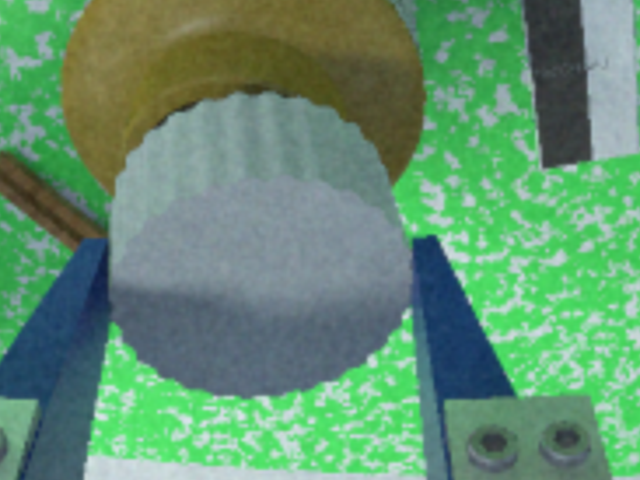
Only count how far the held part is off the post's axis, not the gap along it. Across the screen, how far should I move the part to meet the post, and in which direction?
3.9 mm to the left

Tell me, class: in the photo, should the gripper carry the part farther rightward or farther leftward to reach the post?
It should carry it farther leftward.

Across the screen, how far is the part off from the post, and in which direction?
3.9 mm to the right

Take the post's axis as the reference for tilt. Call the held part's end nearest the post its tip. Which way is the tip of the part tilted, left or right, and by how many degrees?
Left, 8 degrees

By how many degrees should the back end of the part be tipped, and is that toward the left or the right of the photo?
8°, toward the left.

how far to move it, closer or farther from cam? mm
farther, 1.7 mm
